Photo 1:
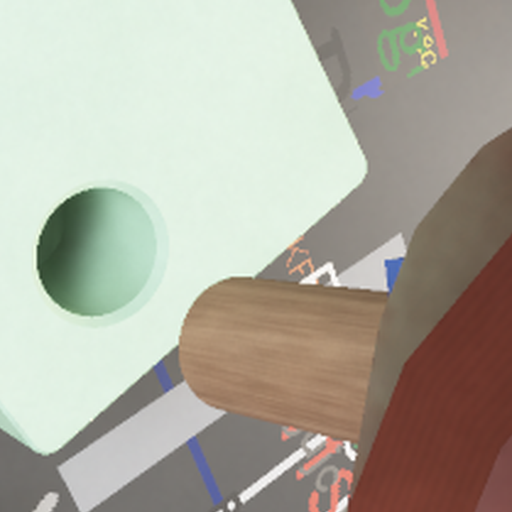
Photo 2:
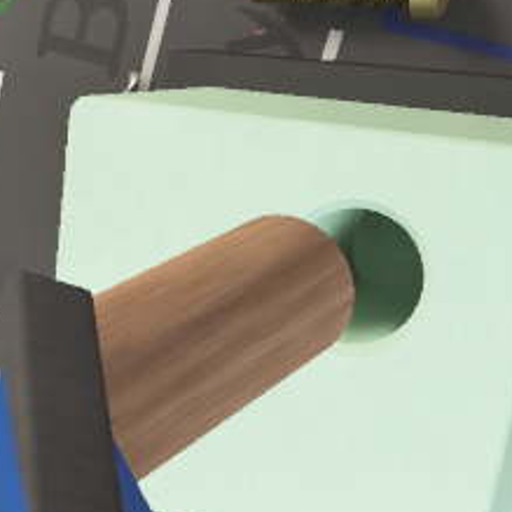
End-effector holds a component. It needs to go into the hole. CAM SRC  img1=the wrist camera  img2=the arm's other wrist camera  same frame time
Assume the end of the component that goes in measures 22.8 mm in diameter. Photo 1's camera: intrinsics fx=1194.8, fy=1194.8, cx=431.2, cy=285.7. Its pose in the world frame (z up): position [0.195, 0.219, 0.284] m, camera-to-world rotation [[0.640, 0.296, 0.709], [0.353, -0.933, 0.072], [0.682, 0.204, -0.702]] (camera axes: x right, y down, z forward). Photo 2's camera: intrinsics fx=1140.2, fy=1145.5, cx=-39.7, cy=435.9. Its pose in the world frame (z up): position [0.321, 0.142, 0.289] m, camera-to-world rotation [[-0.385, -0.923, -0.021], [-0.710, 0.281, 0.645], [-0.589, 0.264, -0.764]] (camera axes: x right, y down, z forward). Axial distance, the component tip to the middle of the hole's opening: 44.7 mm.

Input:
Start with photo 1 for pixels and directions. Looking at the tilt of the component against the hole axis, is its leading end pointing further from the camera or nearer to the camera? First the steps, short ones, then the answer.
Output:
Leading end at (237, 343)
30 mm back along its center line: (350, 363)
If it were straight, that would be at (350, 391)
The difference has a component of 9.7 px nearer to the camera
At about 4.86 px/mm, that's 9.7 / 4.86 = 2.0 mm
Its rear end leans asin(2.0 / 30) = 4° that way, so its leading end points further from the camera
=> further
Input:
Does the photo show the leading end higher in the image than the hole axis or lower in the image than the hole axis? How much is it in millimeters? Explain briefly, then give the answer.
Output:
Leading end at (237, 343), hole at (103, 254)
Gap along the axis ≈ 44.7 mm
Pushed straight in, it lands at (106, 289)
Its miss has a component of 31.0 px toward the bottom of the picture
Scale that way ≈ 5.19 px/mm
Offset = 31.0 / 5.19 = 6.0 mm
=> 6.0 mm lower
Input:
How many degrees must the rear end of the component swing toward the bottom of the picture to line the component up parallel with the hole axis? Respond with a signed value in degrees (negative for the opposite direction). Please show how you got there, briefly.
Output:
Leading end at (237, 343)
30 mm back along its center line: (350, 363)
If it were straight, that would be at (350, 391)
The difference has a component of 25.4 px toward the top of the picture
At about 6.69 px/mm, that's 25.4 / 6.69 = 3.8 mm
Its rear end leans asin(3.8 / 30) = 7° that way, so its leading end points toward the bottom of the picture
=> 7
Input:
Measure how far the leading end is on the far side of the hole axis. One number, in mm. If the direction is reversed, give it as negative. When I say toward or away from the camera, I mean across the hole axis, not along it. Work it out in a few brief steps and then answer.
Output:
Photo 1: leading end at (237, 343), hole at (103, 254)
Photo 2: leading end at (281, 289), hole at (349, 278)
Let g be the gap along the axis, d the offset away from photo 1's camera, and s the offset downward in photo 1
s ≈ 6.0 mm
In photo 1 it looks 25.7 mm out along the axis: 0.51 g + 0.86 d - 0.02 s = 25.7
In photo 2 it looks -3.1 mm across the axis (down is positive): -1.0 d + 0.1 s = -3.1
Solving: g = 44.4 mm, d = 3.7 mm
=> 3.7
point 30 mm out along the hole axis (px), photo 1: (187, 286)
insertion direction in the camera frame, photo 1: [-0.68, -0.20, 0.70]
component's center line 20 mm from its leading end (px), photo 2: (215, 327)
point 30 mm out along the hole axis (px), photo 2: (290, 307)
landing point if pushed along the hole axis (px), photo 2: (373, 248)
